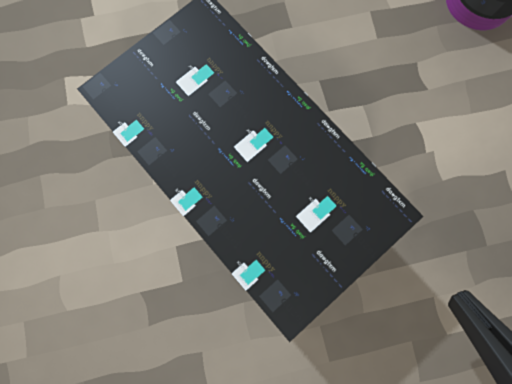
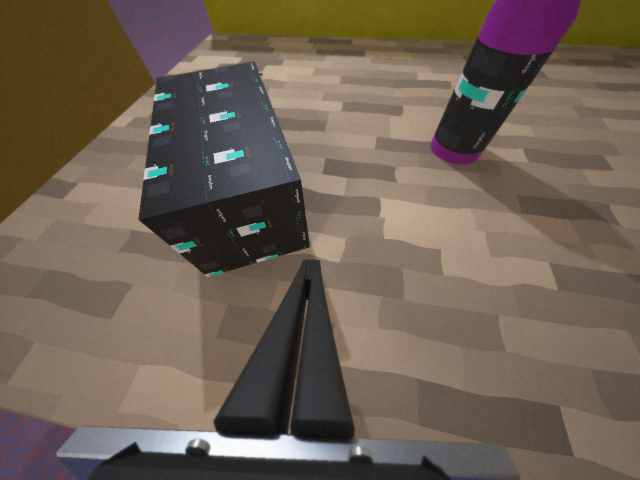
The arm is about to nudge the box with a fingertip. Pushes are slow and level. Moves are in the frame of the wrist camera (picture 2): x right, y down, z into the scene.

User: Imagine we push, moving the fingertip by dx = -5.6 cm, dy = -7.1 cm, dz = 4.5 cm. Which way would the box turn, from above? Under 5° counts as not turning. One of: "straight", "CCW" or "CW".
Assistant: straight

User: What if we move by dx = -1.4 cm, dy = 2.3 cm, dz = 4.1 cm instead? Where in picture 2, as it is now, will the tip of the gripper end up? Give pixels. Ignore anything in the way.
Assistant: (295, 291)

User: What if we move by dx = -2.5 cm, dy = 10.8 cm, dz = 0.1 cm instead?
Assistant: (271, 441)
